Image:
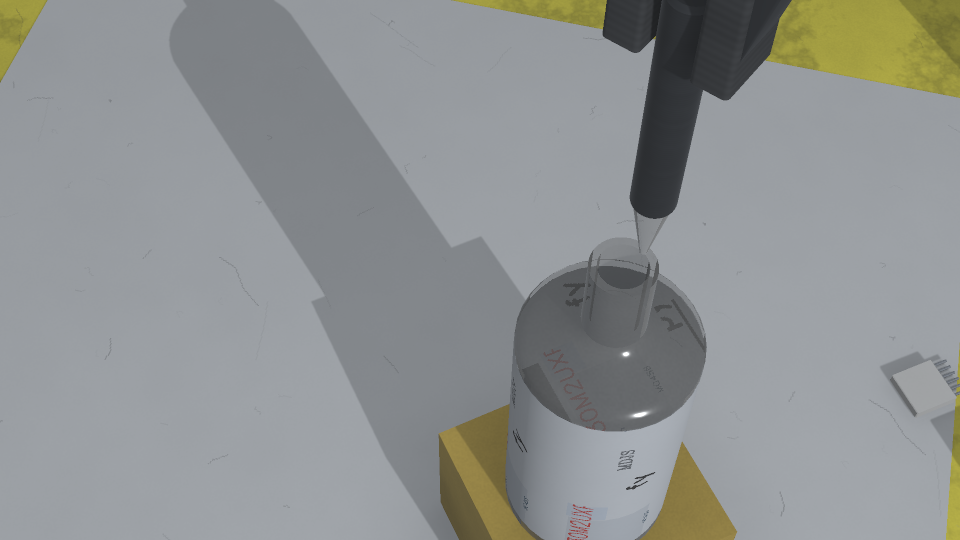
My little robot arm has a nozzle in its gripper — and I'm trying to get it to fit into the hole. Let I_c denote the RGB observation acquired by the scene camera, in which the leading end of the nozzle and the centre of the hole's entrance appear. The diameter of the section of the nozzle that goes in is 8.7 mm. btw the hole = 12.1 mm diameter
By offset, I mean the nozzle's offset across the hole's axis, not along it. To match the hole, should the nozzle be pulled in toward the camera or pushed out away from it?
Pushed out

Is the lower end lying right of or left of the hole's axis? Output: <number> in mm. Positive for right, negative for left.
+3.7
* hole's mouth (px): (623, 266)
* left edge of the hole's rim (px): (597, 261)
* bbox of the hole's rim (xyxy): [597, 244, 650, 289]
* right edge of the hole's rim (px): (650, 271)
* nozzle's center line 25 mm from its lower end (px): (654, 192)
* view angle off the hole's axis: 34 degrees
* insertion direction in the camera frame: [-0.01, 0.55, 0.84]
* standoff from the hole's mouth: 9.2 mm
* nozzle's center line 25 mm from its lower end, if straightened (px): (656, 183)
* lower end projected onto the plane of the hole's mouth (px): (638, 273)
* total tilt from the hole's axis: 5 degrees
